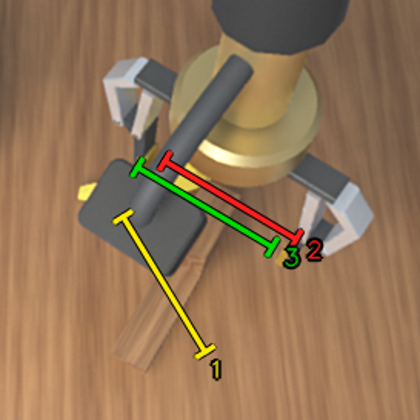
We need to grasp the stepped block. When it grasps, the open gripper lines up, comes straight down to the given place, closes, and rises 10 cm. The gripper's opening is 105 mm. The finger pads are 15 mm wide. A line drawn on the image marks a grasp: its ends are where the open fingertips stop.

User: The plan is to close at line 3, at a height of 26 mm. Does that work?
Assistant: Yes
